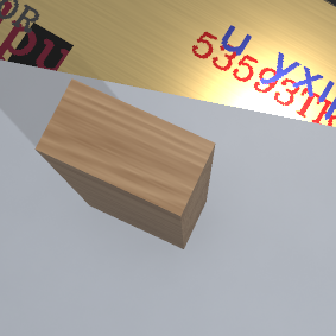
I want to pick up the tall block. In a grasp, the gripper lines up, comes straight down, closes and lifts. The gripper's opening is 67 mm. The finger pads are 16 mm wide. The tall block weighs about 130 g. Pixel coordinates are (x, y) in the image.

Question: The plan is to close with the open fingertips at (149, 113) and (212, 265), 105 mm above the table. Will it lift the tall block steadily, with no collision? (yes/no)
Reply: no
